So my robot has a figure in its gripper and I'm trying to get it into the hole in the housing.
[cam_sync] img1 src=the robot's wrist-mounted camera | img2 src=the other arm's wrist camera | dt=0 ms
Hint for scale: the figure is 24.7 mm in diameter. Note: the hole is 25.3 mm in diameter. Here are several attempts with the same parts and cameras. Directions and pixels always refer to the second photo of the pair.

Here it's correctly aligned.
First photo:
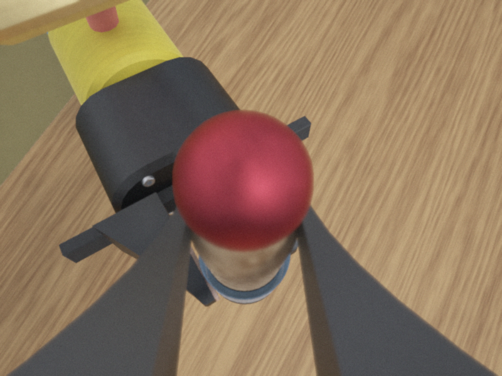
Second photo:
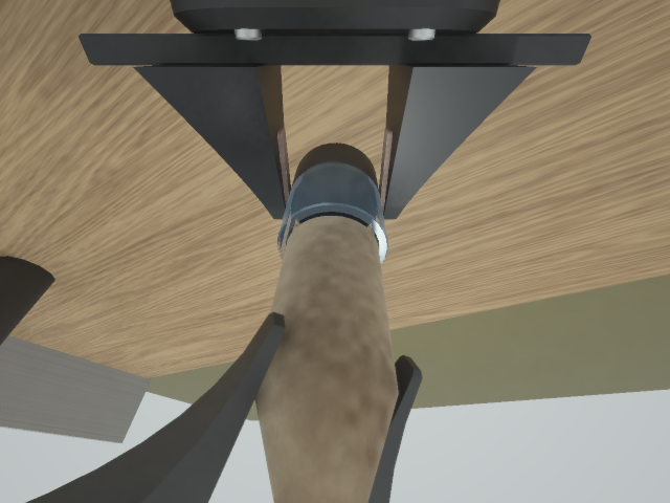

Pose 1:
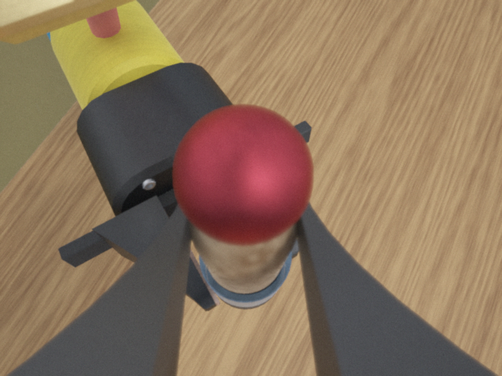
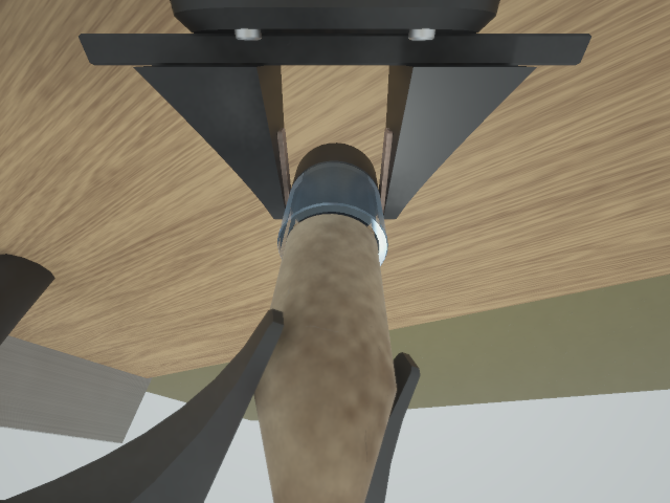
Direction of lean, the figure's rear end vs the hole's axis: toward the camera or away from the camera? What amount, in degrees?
0 degrees
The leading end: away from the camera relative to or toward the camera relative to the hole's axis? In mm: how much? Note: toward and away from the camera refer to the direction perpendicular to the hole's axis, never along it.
toward, 0.1 mm
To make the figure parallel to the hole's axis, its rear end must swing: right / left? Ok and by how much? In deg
0 degrees
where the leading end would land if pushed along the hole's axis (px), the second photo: (331, 250)

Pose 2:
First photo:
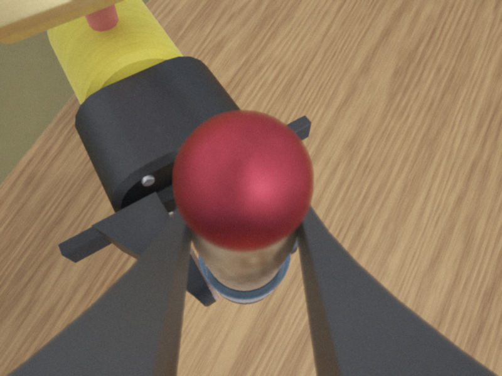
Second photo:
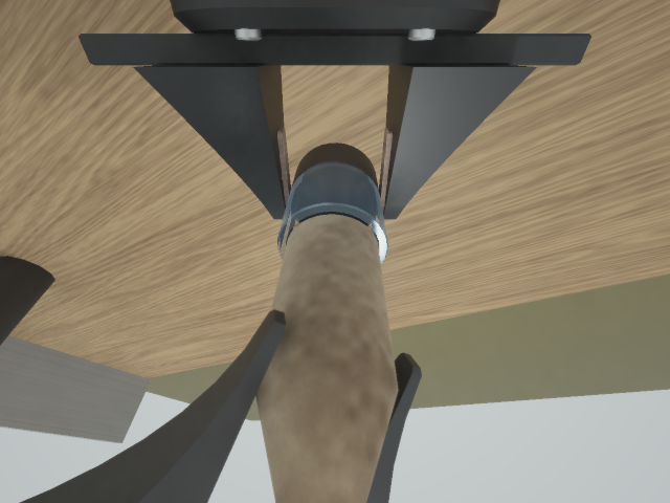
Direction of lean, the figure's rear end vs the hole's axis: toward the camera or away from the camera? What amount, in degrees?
0 degrees
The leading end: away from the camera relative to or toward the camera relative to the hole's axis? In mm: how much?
0.0 mm
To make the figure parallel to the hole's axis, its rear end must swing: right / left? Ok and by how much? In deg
0 degrees
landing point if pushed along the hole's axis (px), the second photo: (332, 250)

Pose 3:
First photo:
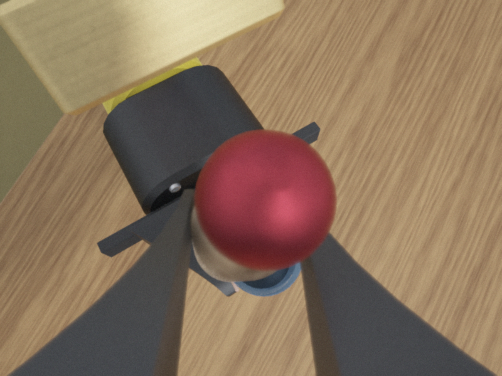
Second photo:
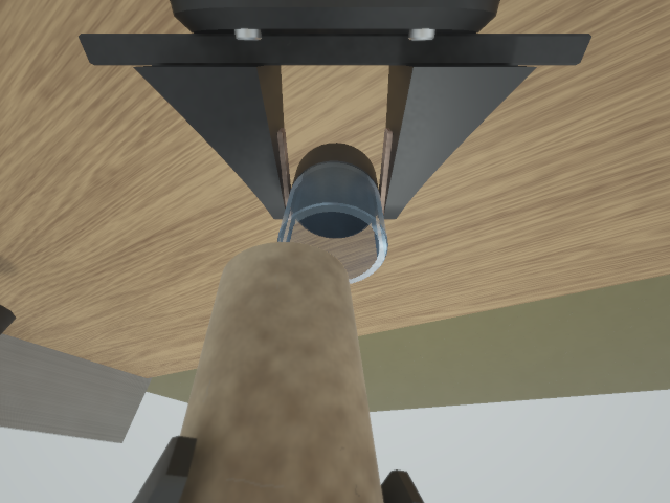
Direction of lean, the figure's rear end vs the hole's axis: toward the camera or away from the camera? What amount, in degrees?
away, 2 degrees
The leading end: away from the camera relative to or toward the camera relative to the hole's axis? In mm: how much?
toward, 6.9 mm
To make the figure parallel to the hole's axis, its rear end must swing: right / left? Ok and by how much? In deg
left, 7 degrees
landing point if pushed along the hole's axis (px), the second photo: (298, 226)

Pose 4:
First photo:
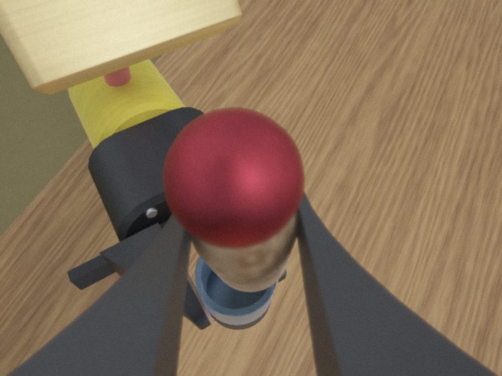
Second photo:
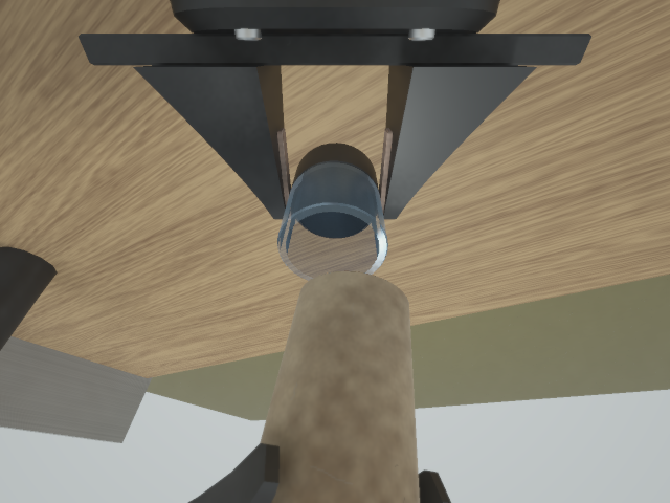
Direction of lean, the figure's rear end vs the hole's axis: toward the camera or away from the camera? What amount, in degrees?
away, 5 degrees
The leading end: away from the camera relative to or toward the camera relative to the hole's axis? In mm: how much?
away, 0.9 mm
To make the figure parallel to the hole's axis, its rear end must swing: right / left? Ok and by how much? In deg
right, 6 degrees
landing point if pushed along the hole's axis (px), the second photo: (351, 253)
